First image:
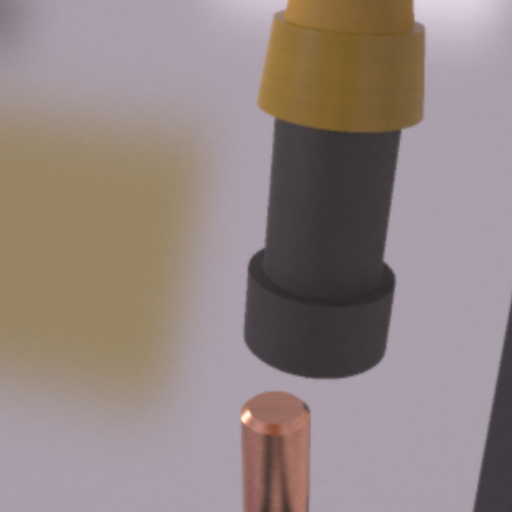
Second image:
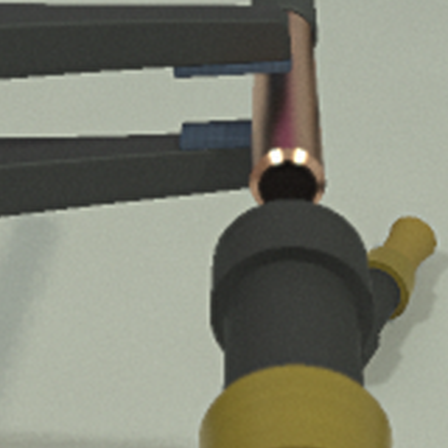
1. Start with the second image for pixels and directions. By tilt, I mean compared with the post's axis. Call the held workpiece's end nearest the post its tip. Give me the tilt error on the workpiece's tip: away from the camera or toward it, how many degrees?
Toward the camera, 5°

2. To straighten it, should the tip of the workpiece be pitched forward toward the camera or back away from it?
The tip should be pitched back away from the camera.

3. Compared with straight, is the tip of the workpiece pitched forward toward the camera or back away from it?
The tip is pitched forward toward the camera.

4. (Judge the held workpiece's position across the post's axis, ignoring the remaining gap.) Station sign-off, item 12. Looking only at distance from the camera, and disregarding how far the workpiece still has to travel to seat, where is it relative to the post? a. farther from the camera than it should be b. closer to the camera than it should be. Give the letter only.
a

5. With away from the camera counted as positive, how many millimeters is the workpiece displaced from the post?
5.1 mm

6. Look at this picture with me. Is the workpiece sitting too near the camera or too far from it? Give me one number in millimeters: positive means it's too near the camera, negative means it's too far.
-5.1 mm
